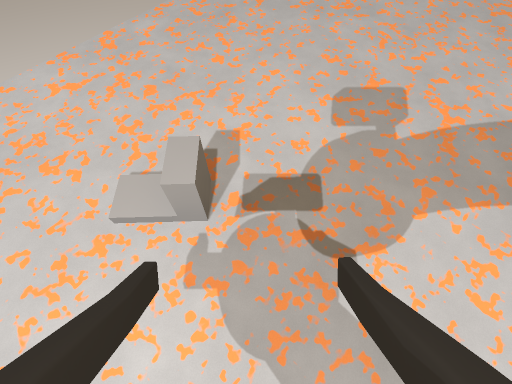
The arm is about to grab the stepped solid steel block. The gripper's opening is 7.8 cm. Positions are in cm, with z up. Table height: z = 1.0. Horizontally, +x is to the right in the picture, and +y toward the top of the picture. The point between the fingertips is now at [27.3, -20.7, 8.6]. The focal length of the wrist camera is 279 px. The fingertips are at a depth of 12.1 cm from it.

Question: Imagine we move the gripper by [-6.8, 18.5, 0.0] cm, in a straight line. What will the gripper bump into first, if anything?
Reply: Nothing

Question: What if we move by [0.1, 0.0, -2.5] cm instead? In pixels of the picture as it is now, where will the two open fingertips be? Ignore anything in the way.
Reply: [174, 289] and [327, 285]

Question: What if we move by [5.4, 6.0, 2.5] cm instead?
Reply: [280, 131] and [446, 128]

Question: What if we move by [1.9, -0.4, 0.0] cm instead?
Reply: [200, 285] and [383, 281]

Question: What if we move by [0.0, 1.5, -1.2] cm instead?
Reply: [170, 252] and [327, 249]

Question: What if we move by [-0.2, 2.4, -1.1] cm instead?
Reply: [169, 235] and [321, 232]

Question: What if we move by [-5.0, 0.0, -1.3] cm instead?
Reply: [61, 283] and [225, 280]

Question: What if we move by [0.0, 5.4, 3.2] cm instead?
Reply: [157, 131] and [337, 127]

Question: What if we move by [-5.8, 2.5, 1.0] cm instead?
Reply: [32, 215] and [205, 212]
